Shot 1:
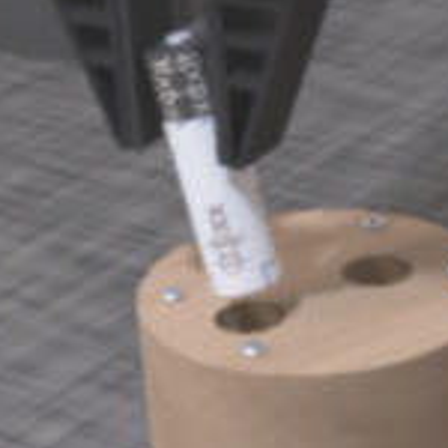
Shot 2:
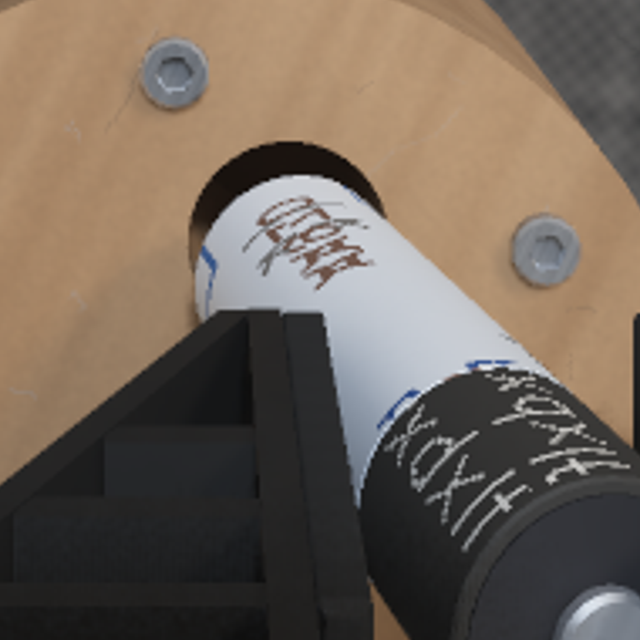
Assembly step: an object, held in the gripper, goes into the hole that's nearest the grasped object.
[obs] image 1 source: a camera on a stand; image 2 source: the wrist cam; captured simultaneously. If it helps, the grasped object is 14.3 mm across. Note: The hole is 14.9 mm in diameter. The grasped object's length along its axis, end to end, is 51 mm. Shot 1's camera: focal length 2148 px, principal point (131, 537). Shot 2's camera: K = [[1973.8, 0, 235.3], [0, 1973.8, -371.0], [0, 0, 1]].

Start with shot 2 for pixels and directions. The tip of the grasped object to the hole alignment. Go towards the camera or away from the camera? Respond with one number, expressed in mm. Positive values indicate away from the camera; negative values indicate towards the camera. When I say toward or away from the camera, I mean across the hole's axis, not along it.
0.0
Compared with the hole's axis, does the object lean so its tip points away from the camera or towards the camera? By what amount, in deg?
2° towards
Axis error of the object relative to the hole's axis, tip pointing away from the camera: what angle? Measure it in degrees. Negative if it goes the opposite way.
-2
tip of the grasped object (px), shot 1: (247, 283)
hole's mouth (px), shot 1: (250, 316)
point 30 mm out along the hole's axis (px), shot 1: (240, 179)
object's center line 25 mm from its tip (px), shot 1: (214, 165)
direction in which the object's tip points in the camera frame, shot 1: [0.28, 0.87, 0.40]
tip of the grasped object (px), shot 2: (292, 276)
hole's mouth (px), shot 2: (288, 241)
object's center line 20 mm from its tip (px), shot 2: (385, 385)
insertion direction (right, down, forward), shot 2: [-0.01, 0.00, 1.00]
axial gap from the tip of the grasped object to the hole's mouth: 7.6 mm
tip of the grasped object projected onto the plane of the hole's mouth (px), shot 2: (288, 242)
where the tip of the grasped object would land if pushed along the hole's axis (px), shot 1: (250, 316)
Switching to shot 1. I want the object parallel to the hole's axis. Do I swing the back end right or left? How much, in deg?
11° right
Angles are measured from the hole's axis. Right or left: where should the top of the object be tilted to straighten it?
right
